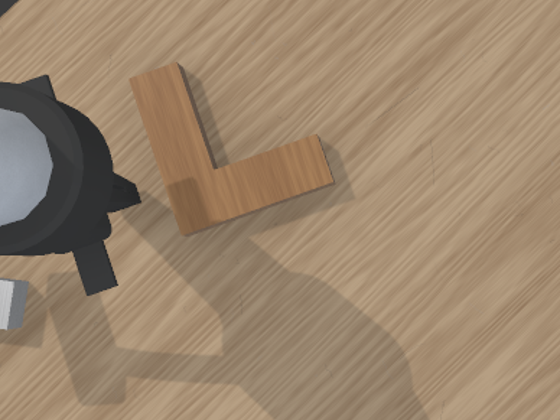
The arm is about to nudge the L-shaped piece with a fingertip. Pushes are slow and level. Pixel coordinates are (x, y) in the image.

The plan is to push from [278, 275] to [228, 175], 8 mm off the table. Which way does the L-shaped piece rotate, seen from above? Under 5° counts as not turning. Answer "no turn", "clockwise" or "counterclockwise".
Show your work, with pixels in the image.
In the image, it goes mostly up.
The center of mass is at [219, 160].
The push's line passes through the center of mass.
Pushing up, through the center of mass, slides it with almost no turn.
Answer: no turn
